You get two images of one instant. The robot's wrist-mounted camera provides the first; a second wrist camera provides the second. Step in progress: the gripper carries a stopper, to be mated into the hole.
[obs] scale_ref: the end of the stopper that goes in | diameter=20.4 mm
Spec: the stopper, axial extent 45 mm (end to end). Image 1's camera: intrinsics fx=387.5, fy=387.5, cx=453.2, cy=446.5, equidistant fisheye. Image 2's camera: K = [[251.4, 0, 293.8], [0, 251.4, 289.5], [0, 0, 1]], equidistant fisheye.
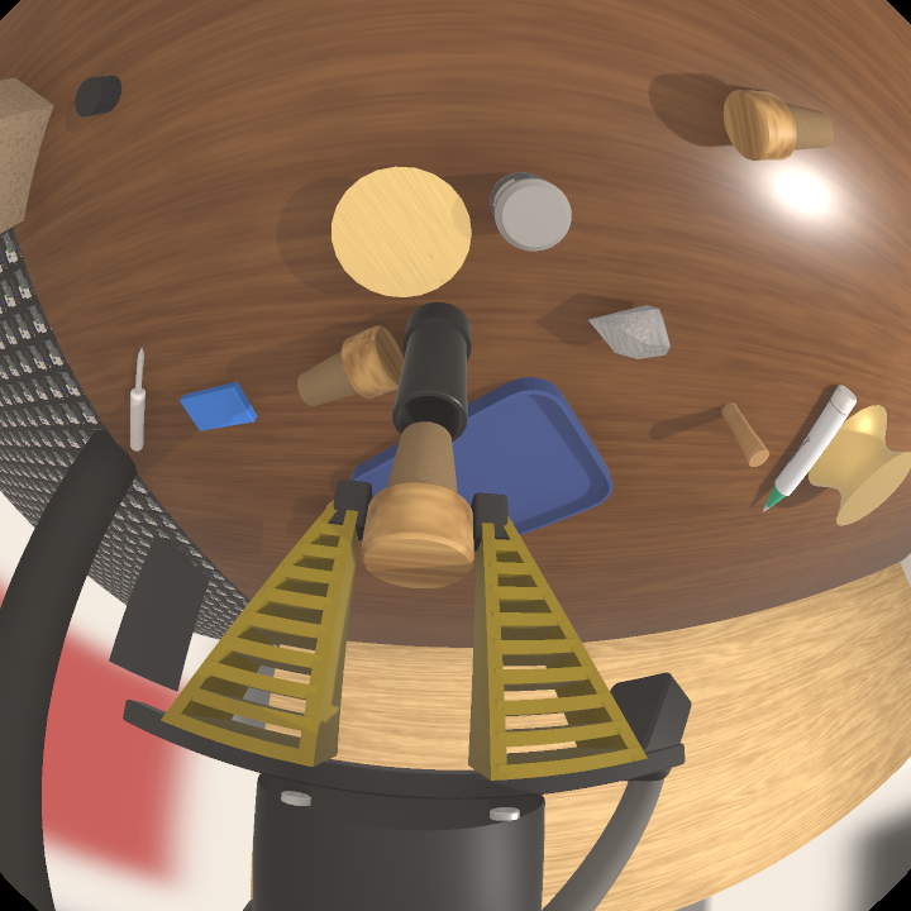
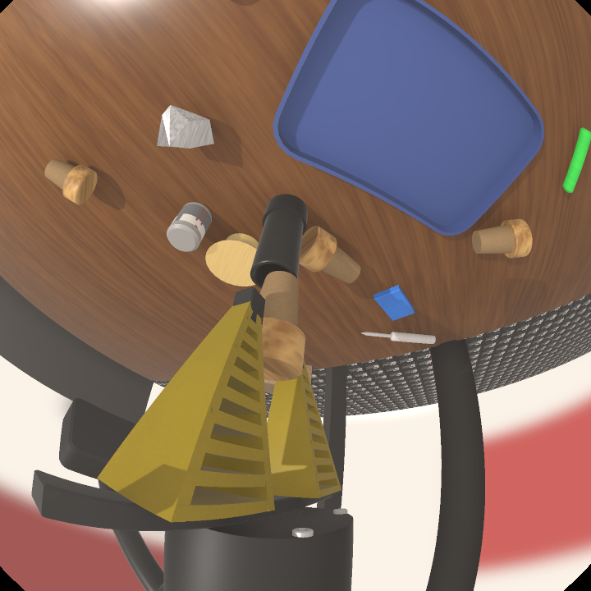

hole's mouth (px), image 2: (273, 278)
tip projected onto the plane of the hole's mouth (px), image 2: (282, 276)
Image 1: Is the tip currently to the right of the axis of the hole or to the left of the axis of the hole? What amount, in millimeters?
0.5 mm left
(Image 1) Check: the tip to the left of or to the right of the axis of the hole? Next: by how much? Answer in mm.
0.5 mm left
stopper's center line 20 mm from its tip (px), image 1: (422, 489)
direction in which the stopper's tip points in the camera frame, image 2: [0.11, -0.77, 0.62]
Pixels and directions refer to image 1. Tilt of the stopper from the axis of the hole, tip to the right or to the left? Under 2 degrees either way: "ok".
ok
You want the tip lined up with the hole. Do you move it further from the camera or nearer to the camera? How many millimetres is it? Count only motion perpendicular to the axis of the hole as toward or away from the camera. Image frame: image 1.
5.2 mm nearer
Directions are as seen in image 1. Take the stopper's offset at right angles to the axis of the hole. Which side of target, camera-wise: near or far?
Far.
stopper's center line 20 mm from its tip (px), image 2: (275, 316)
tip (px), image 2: (281, 282)
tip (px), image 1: (426, 441)
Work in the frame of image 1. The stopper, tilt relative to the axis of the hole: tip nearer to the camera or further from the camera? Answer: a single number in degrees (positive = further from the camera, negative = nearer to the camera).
1
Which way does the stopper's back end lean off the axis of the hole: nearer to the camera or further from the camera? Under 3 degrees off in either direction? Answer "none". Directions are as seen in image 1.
none
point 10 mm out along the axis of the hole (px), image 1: (427, 443)
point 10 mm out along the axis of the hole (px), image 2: (270, 293)
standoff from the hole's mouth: 3.9 mm
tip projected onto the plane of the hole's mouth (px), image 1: (427, 432)
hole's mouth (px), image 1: (429, 421)
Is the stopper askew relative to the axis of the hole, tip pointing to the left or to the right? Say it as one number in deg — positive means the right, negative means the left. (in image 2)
1
